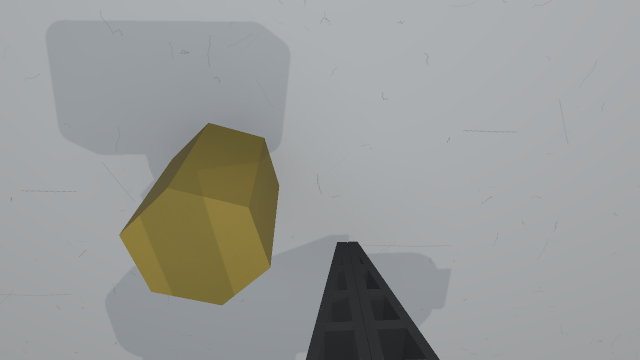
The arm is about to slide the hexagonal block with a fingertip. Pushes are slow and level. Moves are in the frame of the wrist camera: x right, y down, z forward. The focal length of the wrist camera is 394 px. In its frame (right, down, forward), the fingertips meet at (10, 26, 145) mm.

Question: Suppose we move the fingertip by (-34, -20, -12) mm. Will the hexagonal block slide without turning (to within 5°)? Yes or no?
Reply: Yes

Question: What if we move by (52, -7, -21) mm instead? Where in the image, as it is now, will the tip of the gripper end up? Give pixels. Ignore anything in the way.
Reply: (515, 239)

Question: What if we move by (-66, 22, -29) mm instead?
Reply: (129, 342)
